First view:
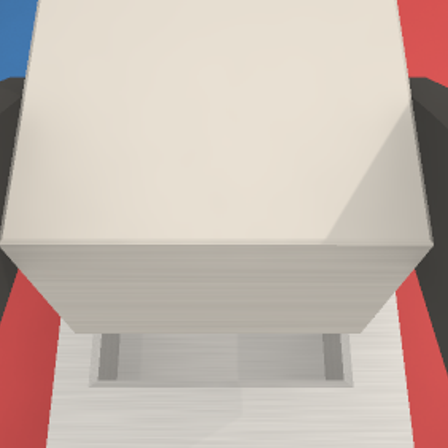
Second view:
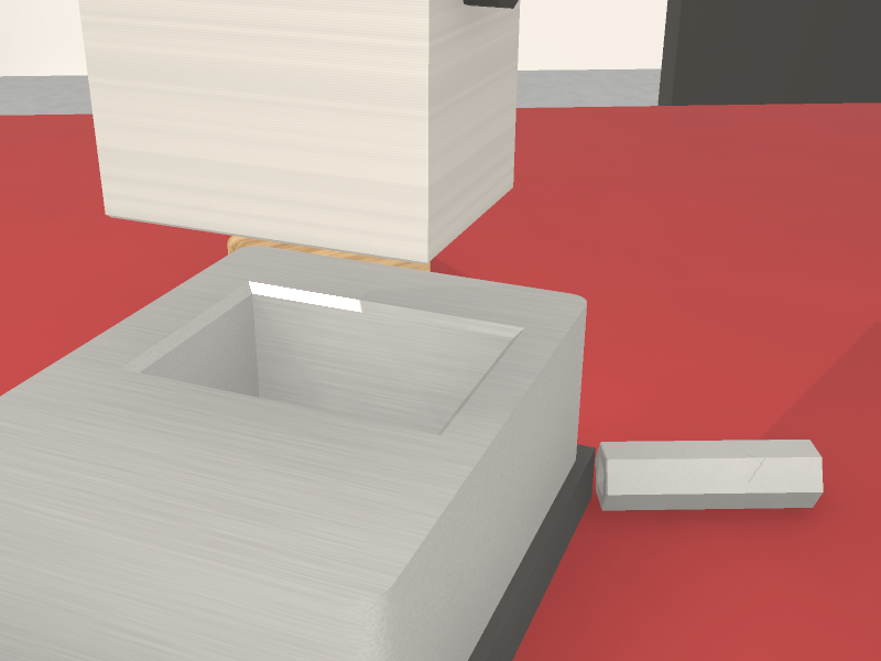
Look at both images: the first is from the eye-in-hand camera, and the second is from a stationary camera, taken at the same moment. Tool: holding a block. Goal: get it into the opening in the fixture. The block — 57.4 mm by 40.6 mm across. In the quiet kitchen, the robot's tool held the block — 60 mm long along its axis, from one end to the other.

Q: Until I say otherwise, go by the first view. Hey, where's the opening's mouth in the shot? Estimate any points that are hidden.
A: (221, 289)
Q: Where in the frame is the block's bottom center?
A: (218, 236)
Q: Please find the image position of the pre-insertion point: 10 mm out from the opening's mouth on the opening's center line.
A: (221, 279)
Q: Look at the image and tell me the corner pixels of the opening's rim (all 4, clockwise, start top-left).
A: (110, 210), (331, 210), (345, 379), (96, 379)
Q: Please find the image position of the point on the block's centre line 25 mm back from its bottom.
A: (217, 194)
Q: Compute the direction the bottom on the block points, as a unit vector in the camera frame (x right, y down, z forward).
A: [0.00, 0.51, 0.86]
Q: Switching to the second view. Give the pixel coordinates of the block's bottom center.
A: (317, 203)
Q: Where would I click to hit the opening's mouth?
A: (331, 347)
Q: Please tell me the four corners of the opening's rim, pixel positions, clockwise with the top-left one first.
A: (134, 366), (251, 285), (513, 329), (434, 428)
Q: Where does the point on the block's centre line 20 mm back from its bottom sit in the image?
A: (312, 87)
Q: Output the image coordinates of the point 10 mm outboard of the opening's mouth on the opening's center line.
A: (329, 298)
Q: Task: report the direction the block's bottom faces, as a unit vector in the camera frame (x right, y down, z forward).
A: [-0.01, 0.91, 0.42]
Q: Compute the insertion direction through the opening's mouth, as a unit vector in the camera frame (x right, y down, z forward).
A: [-0.01, 0.91, 0.42]
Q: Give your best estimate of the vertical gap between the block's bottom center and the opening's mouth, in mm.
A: 29.4
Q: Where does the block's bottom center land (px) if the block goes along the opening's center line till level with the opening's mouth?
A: (323, 357)
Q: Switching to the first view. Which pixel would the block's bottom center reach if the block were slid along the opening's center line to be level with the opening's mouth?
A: (218, 272)
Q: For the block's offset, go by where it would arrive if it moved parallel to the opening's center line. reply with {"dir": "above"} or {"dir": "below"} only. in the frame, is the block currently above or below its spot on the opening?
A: {"dir": "above"}
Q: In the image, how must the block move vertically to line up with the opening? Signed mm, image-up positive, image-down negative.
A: -4.2 mm
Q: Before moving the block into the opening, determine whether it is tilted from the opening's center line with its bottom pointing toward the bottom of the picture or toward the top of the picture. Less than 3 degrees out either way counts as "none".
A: none
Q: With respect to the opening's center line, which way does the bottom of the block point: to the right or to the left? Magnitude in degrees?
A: 0 degrees
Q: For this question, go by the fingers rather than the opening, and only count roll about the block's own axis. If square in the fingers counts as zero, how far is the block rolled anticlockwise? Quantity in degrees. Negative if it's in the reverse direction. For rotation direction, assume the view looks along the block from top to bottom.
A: 0
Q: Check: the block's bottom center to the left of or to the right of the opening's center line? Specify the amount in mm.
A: 0.6 mm left
